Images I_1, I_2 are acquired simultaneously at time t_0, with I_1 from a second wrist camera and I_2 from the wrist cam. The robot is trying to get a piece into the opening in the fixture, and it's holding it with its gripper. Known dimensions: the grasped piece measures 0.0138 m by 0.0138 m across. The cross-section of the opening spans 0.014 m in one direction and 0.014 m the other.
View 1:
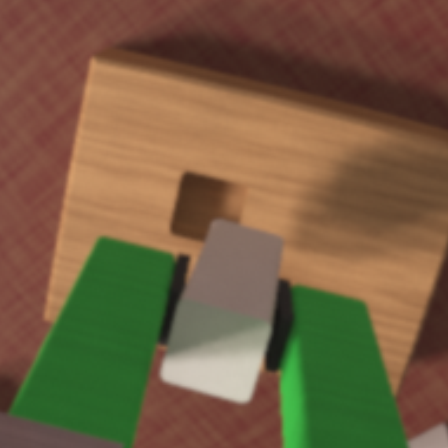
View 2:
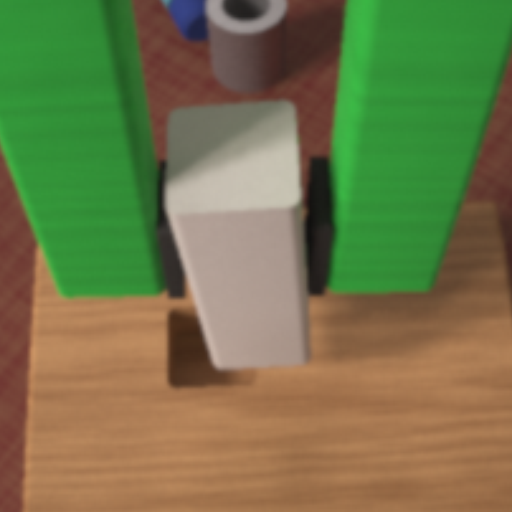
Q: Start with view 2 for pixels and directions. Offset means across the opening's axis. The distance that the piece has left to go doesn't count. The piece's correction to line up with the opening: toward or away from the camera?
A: Away
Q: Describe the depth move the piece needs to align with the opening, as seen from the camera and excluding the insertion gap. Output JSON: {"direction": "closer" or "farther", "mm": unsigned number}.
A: {"direction": "farther", "mm": 4.1}
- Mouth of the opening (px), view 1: (208, 210)
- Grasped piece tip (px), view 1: (240, 260)
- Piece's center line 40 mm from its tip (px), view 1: (215, 348)
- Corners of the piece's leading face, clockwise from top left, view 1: (214, 217), (285, 237), (266, 303), (196, 284)
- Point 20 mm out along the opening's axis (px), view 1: (200, 241)
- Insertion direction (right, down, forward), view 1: [0.04, -0.34, 0.94]
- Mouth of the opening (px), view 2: (211, 345)
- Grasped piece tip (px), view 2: (261, 322)
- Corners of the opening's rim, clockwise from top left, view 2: (167, 308), (253, 304), (257, 384), (167, 388)
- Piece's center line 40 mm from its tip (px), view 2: (233, 161)
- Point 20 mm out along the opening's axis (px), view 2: (201, 287)
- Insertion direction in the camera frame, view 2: [0.06, 0.40, 0.91]
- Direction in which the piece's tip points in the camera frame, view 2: [0.11, 0.40, 0.91]
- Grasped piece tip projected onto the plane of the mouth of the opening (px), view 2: (263, 364)
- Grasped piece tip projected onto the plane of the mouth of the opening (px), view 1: (243, 236)
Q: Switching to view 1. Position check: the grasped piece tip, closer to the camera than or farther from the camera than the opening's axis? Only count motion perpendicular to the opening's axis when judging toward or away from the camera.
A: Farther
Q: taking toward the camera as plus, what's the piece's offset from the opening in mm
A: -4.0 mm
